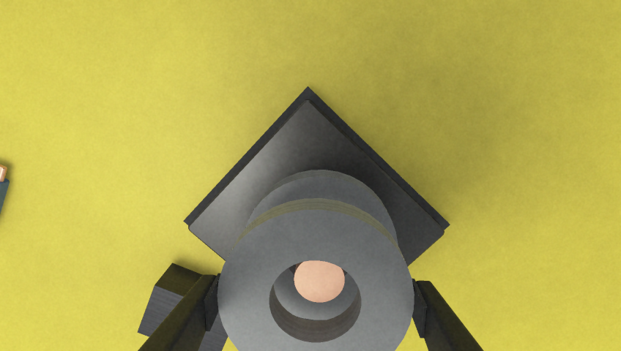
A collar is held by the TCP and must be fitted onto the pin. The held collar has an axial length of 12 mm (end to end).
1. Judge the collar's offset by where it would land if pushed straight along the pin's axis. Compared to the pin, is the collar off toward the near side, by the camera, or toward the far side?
Toward the far side, 1.4 mm.

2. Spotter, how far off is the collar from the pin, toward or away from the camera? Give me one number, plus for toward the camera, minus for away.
-1.4 mm

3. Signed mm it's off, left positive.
1.3 mm
